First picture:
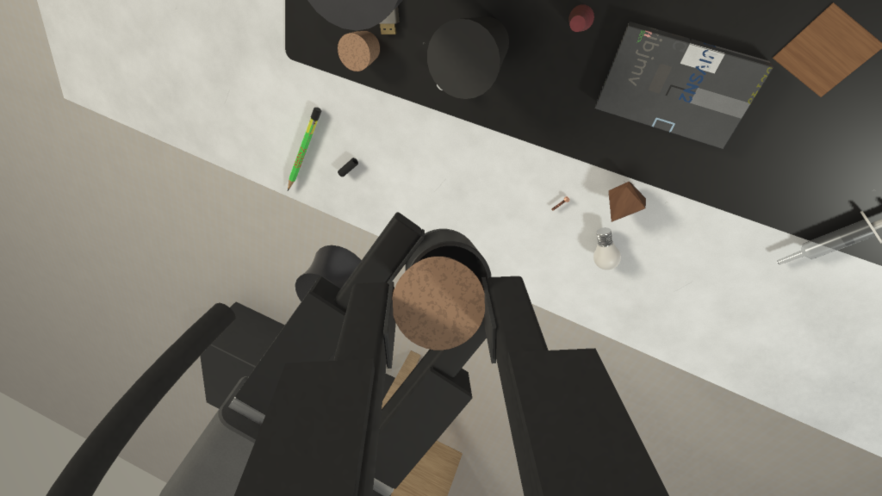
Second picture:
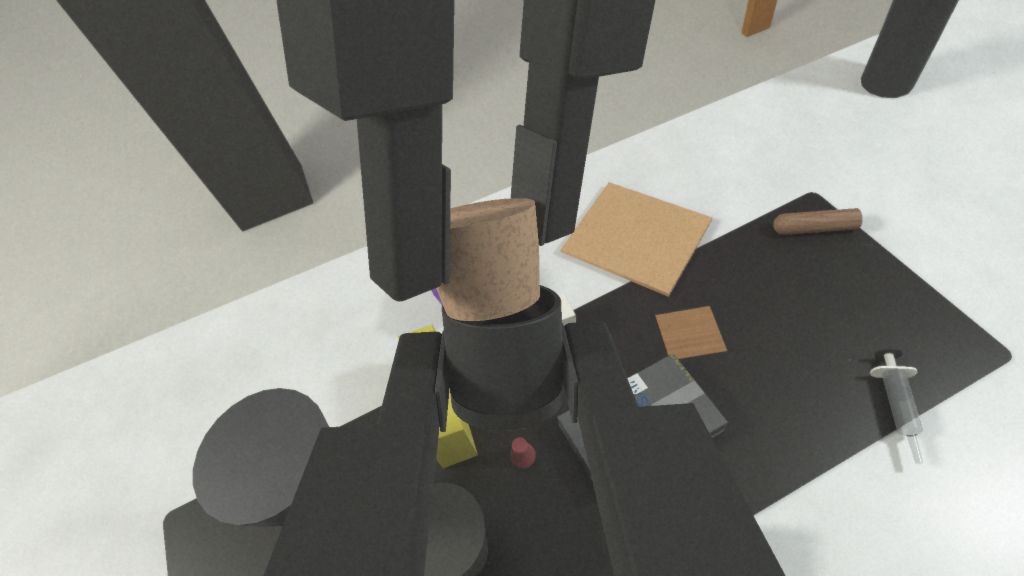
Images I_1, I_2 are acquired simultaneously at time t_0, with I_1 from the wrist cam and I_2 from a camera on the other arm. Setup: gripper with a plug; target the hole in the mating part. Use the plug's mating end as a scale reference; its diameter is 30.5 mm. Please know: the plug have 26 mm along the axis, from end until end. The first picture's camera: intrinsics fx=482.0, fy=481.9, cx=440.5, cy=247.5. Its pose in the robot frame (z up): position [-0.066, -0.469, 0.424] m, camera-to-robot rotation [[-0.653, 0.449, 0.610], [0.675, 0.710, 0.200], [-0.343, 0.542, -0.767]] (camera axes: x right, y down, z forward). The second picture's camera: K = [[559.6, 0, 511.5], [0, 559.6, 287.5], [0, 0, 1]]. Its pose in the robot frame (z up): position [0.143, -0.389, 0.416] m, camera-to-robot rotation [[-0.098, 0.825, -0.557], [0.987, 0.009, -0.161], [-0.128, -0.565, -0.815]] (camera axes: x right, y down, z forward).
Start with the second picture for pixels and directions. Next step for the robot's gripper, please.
Tilt the plug's back end 7° right and 3° to the near side, pivoting on its leading end. Shift the plug 0.24 cm right and 0.47 cm to the far side. Then push it straight in.
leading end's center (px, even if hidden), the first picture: (438, 291)
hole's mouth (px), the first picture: (449, 283)
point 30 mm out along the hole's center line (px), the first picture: (458, 307)
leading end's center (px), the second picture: (492, 301)
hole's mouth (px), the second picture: (501, 301)
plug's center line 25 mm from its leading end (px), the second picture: (475, 214)
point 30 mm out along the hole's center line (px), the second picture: (495, 199)
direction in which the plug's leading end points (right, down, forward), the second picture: [0.17, 0.93, 0.31]
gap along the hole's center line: 0.21 cm
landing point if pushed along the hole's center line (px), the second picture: (493, 308)
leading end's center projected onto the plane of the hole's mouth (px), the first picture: (437, 289)
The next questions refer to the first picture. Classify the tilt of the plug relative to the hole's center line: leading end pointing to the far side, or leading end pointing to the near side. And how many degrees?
far side, 7°
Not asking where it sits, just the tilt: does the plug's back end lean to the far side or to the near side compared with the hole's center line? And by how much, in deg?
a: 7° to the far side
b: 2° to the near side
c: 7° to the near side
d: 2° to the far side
c
